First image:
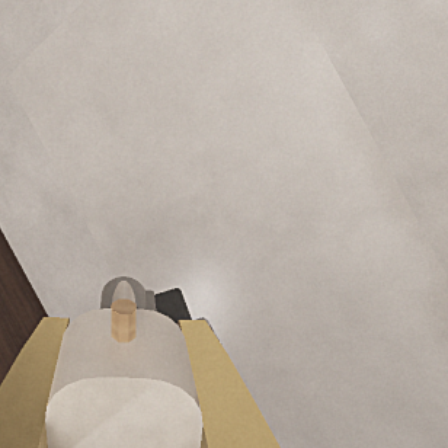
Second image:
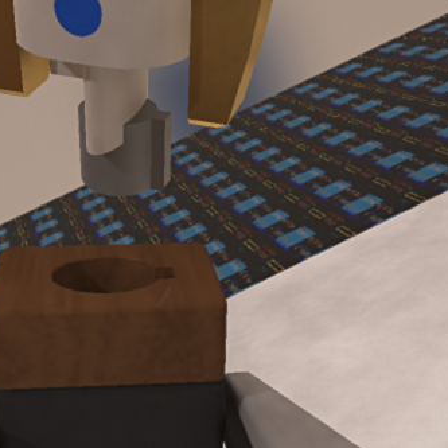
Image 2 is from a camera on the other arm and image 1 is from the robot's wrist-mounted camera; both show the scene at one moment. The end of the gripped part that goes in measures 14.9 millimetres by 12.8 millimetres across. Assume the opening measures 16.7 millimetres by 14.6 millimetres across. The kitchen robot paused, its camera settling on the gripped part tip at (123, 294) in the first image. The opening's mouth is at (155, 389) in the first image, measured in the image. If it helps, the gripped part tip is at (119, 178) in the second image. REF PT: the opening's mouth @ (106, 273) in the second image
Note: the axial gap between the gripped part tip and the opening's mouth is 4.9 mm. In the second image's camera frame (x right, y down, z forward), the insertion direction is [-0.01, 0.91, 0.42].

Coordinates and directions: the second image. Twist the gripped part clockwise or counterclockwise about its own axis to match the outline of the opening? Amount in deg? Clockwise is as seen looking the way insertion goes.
Counterclockwise, 22°

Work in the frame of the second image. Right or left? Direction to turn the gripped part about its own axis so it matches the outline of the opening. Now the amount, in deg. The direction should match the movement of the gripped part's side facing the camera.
Right, 22°

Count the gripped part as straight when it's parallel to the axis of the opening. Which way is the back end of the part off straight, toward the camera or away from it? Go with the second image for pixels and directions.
Toward the camera, by 14°.

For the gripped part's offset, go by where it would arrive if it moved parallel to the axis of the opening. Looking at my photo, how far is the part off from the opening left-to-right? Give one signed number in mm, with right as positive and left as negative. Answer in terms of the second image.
+2.4 mm

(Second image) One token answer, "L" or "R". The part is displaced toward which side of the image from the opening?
R

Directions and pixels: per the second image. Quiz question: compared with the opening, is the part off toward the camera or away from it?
Away from it
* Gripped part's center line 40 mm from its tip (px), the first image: (123, 431)
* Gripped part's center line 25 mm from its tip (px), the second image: (116, 29)
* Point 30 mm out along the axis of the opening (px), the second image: (98, 41)
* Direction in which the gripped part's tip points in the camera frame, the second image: [-0.04, 0.78, 0.62]
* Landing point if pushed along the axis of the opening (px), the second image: (120, 206)
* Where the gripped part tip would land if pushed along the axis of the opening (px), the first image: (125, 288)
